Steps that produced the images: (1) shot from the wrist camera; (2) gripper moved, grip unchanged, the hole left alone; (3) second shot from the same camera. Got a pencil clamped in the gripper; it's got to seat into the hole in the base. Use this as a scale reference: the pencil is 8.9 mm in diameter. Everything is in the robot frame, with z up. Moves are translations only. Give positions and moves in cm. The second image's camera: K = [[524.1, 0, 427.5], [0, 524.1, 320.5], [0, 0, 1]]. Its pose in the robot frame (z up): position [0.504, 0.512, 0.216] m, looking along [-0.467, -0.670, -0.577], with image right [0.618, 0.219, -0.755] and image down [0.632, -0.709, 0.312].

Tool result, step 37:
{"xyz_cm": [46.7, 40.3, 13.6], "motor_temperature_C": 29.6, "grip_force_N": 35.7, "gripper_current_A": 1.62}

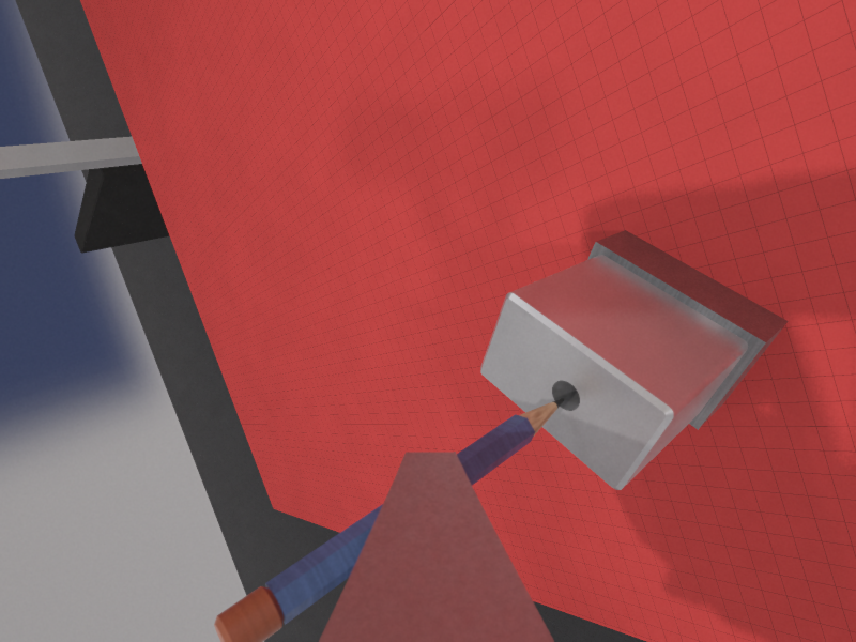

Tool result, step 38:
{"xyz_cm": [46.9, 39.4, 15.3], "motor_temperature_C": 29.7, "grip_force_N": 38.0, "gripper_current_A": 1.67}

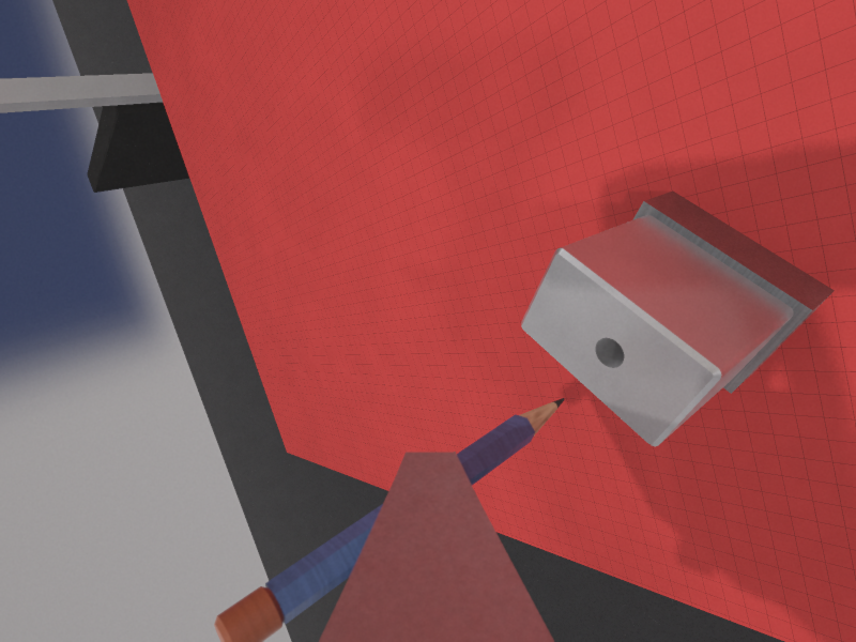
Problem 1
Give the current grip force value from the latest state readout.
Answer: 38.0 N

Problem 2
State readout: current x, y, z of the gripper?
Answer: [46.9, 39.4, 15.3]
